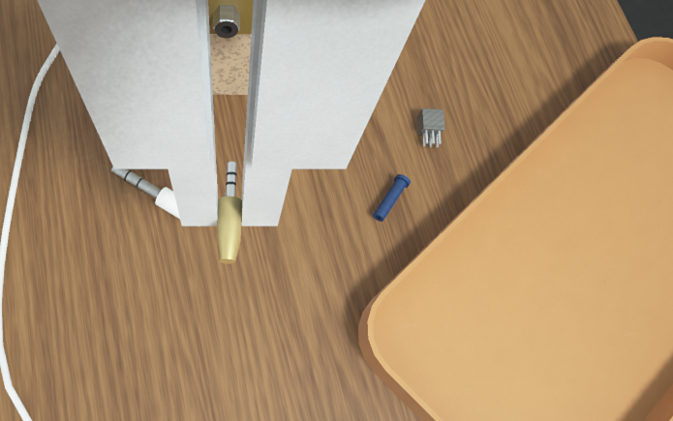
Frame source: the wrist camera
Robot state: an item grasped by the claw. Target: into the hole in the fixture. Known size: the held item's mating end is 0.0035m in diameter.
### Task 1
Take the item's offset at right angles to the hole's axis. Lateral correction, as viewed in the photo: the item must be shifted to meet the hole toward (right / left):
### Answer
Left
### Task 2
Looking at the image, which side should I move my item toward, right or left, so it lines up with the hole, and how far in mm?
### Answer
Left, 2.0 mm
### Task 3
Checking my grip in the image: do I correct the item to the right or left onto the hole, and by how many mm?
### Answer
Left, 2.0 mm
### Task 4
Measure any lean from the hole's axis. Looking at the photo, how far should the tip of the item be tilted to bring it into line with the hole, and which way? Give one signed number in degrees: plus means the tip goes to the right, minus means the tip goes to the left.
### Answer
-3°
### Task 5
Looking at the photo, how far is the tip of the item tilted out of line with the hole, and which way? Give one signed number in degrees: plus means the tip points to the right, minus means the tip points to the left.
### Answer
3°
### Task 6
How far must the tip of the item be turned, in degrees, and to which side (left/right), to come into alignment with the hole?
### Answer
3 degrees, left
